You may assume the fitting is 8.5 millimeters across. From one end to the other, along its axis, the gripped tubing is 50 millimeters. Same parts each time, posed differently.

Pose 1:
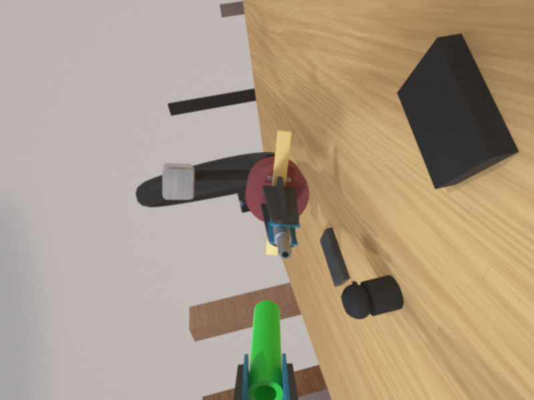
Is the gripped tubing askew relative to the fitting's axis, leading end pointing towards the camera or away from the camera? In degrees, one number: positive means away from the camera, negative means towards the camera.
+1
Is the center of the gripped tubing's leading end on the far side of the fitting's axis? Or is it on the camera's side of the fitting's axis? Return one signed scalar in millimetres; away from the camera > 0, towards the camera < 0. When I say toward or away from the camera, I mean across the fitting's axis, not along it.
+17.8
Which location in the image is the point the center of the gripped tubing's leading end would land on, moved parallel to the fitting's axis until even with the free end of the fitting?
(266, 281)

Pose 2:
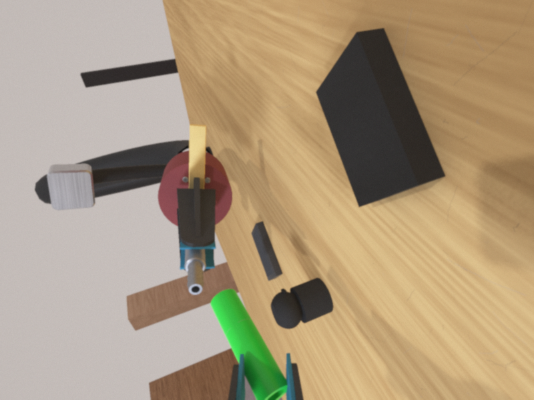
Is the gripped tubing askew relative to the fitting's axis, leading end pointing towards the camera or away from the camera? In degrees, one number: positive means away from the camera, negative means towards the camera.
-16
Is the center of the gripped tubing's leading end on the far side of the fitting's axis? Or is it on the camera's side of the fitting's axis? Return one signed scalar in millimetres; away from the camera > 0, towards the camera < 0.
+2.1
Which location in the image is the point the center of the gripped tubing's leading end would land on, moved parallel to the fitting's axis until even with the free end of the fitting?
(222, 289)
